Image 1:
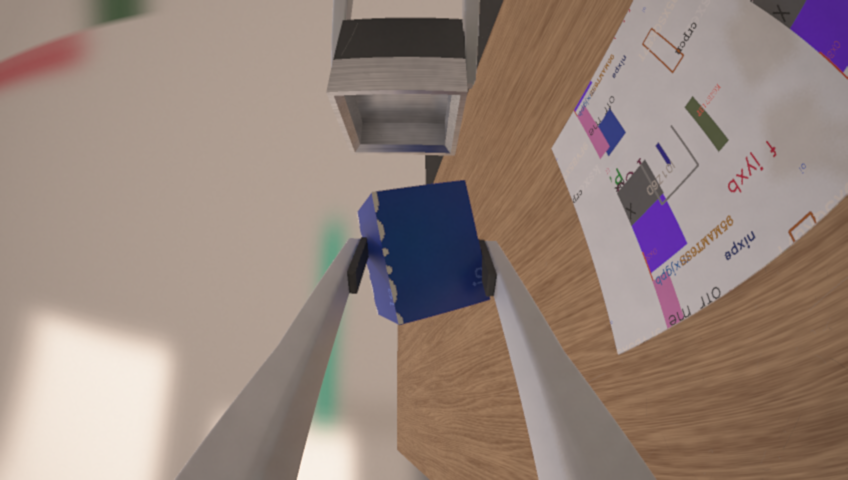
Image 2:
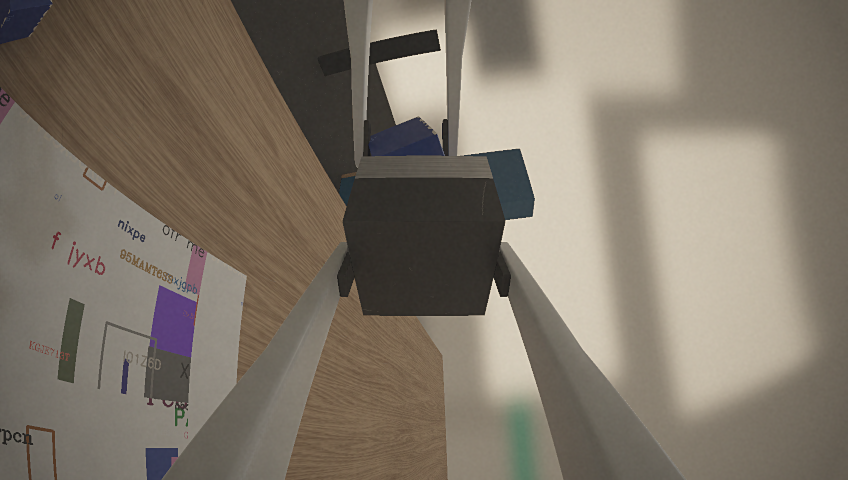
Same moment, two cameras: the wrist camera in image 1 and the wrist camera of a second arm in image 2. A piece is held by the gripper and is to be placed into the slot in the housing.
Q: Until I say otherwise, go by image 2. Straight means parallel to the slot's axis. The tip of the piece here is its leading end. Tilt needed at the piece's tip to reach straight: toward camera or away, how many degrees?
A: Away, 11°
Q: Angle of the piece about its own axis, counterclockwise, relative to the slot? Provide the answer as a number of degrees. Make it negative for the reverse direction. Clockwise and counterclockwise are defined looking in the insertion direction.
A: -18
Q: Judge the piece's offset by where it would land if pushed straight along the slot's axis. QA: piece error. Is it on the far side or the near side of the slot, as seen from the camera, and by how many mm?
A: Far side, 2 mm
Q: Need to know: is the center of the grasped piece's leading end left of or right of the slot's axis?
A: Left
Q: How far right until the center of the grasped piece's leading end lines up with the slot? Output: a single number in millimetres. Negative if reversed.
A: 3
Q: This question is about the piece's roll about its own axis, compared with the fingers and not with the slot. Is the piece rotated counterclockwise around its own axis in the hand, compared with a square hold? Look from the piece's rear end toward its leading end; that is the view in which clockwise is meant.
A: No
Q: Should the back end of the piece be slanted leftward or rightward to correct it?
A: It should be slanted rightward.
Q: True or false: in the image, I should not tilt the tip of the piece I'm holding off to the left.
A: False
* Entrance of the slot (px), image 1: [399, 127]
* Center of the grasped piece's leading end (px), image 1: [406, 196]
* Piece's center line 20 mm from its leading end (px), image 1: [421, 267]
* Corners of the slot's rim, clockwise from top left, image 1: [342, 99], [451, 99], [445, 150], [359, 149]
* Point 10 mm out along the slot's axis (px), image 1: [397, 156]
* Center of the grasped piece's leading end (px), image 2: [416, 175]
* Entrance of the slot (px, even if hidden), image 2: [423, 205]
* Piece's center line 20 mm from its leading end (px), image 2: [407, 158]
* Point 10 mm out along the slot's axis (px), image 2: [423, 188]
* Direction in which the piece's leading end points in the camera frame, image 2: [0.22, 0.52, -0.82]
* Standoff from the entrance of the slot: 21 mm
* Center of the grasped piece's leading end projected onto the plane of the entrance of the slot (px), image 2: [415, 210]
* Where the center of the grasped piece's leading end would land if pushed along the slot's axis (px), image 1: [409, 130]
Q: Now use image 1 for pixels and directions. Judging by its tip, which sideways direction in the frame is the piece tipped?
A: Left
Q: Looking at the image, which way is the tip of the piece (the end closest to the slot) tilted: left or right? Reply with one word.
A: left
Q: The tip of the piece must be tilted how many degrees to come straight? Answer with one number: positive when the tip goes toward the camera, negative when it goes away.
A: -10°
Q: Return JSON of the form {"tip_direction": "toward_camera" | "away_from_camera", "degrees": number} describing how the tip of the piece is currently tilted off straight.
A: {"tip_direction": "toward_camera", "degrees": 10}
